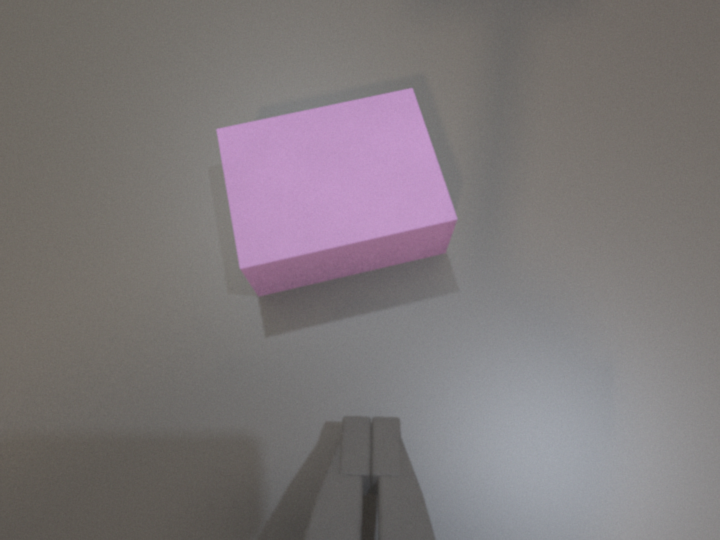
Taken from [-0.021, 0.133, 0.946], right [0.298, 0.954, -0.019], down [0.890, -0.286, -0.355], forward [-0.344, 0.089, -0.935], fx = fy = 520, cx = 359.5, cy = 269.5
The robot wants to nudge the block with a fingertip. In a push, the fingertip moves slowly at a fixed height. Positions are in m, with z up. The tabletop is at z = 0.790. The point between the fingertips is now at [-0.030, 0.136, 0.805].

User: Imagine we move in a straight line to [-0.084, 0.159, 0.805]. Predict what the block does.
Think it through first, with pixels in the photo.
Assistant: The push goes from [371, 426] to [390, 221].
In the photo, it goes mostly up.
The center of mass is at [334, 193].
The push's line passes right of the center of mass.
Pushing up, right of the center of mass, turns it counterclockwise.
Answer: It slides, and turns counterclockwise by about 15° (seen from above).
